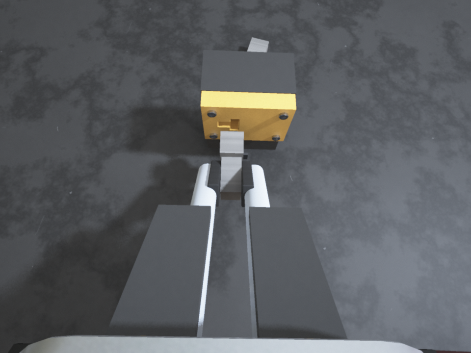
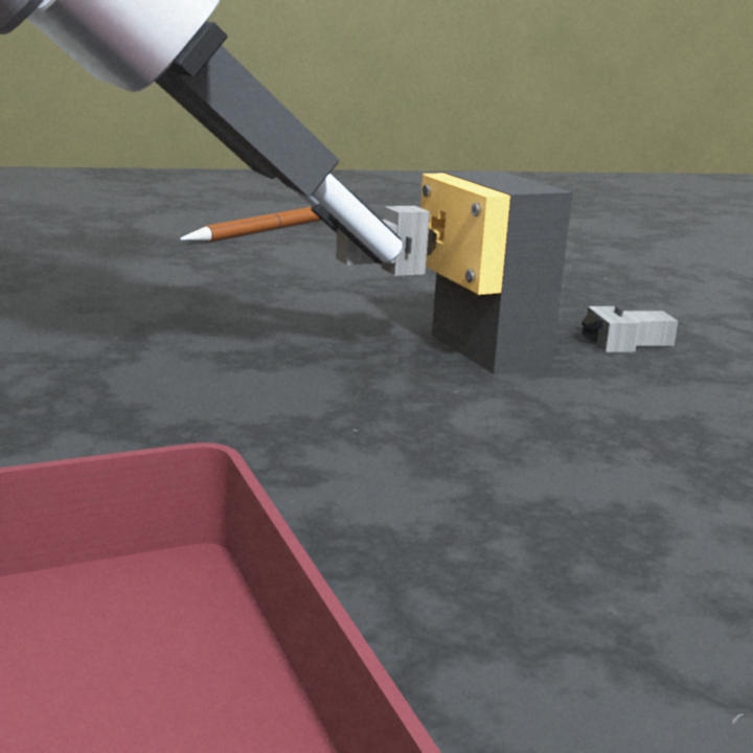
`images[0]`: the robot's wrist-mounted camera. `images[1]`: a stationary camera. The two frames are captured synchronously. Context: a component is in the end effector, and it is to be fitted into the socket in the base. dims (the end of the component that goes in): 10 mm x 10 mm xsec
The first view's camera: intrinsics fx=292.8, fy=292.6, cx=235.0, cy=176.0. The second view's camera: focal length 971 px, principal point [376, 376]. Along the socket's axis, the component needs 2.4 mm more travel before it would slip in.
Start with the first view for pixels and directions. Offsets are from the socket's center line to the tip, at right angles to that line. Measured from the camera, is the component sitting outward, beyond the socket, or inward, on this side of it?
Outward
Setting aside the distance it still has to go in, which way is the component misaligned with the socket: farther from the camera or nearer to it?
Farther
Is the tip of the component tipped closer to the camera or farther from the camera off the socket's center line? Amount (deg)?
1 degree farther
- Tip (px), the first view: [232, 132]
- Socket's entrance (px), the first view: [228, 124]
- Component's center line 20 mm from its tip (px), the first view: [231, 164]
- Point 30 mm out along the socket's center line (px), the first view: [227, 174]
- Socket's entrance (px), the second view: [437, 225]
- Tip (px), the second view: [433, 239]
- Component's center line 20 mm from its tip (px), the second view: [386, 241]
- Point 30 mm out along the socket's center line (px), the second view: [366, 228]
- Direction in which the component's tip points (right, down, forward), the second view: [0.90, -0.09, 0.42]
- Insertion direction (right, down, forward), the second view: [0.91, -0.11, 0.41]
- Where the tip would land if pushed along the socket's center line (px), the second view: [438, 239]
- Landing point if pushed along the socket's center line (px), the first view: [232, 129]
